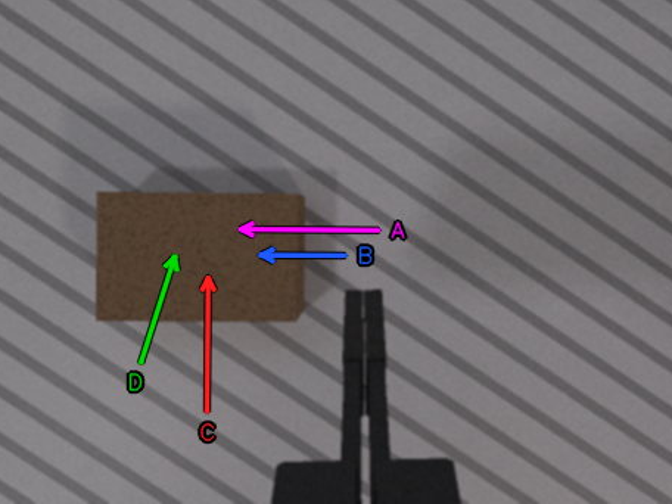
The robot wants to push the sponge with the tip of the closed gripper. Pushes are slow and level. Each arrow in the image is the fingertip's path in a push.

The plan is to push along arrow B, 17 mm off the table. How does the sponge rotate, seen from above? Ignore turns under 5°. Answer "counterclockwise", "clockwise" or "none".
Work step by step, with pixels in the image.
The push goes from (344, 255) to (261, 255).
In the image, it goes mostly left.
The center of mass is at (207, 254).
The push's line passes through the center of mass.
Pushing left, through the center of mass, slides it with almost no turn.
Answer: none
